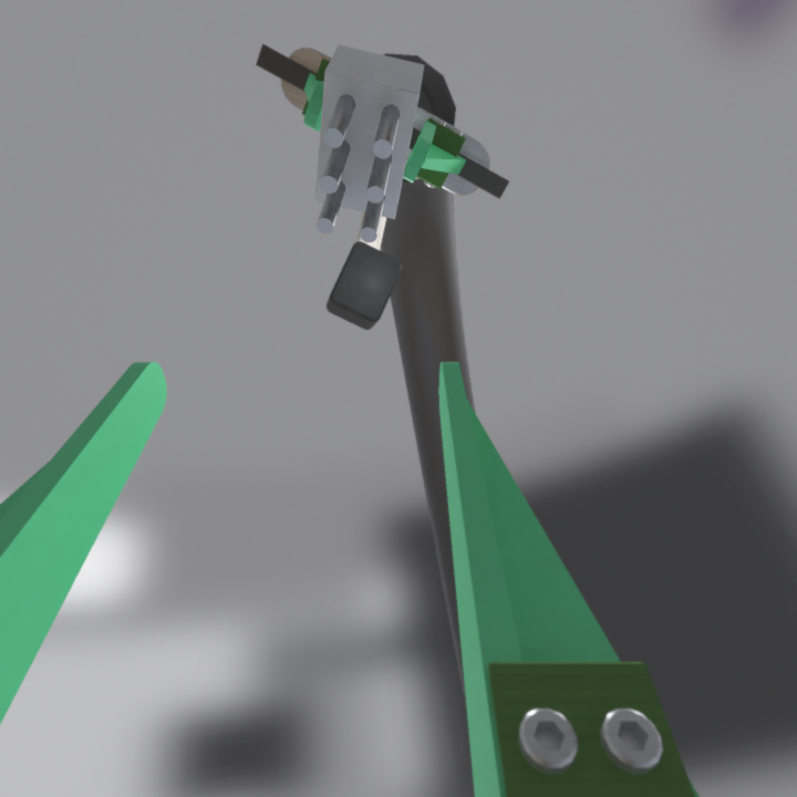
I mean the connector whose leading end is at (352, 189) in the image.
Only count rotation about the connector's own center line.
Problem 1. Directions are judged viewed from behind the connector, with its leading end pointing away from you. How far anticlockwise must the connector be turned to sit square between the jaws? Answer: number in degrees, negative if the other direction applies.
14
